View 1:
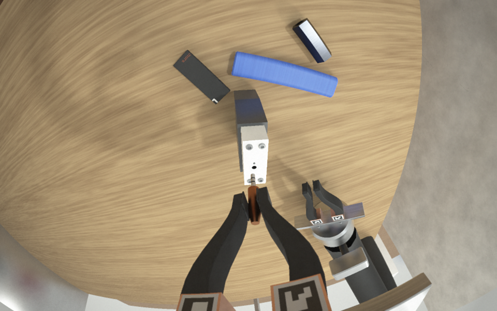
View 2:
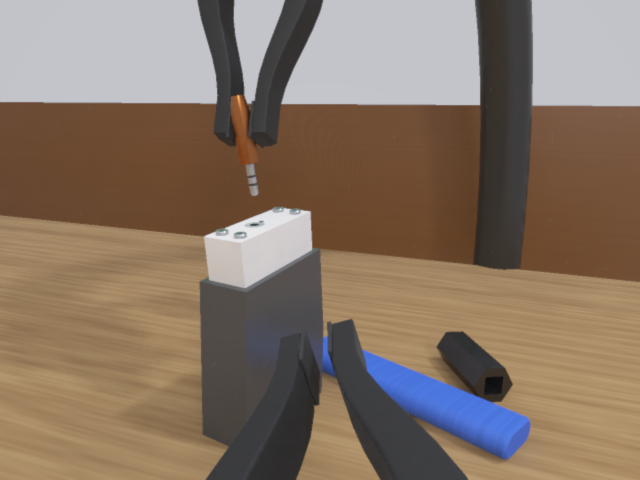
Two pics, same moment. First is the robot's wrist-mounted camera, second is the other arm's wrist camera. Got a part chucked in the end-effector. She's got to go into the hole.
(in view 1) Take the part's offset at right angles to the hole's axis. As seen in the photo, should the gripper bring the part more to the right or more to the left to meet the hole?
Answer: It should bring it more to the right.

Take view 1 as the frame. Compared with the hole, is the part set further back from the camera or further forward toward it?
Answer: Further forward

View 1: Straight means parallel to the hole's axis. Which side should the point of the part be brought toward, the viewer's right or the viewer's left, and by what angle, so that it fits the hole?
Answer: The viewer's left, 5°

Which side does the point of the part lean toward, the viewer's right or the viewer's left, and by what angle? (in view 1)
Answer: The viewer's right, 5°

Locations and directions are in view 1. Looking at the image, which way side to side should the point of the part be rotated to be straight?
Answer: Left
